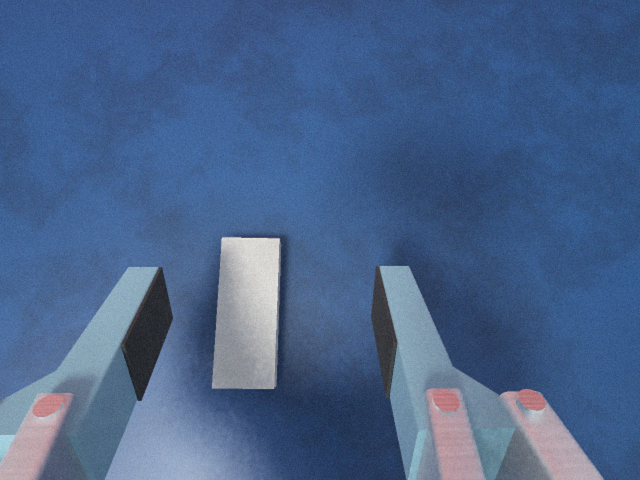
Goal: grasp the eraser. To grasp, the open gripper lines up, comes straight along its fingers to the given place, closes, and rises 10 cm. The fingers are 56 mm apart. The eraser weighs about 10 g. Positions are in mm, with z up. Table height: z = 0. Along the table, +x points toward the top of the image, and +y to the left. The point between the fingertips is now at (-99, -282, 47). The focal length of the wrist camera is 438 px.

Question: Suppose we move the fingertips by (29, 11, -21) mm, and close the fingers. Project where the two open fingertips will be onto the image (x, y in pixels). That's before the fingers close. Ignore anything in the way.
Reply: (162, 212) and (330, 212)

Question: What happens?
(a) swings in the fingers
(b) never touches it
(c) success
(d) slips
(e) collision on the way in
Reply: b
